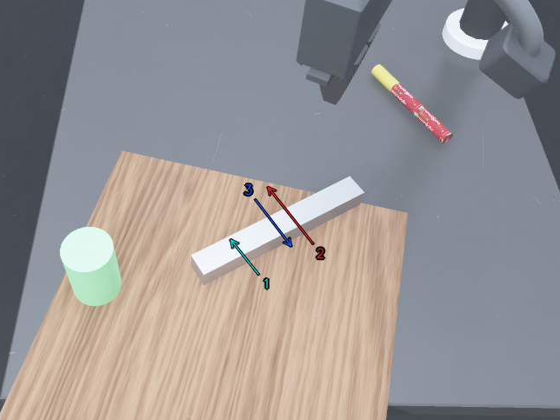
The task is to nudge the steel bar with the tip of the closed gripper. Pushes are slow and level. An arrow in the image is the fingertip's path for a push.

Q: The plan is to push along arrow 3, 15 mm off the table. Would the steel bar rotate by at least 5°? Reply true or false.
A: true
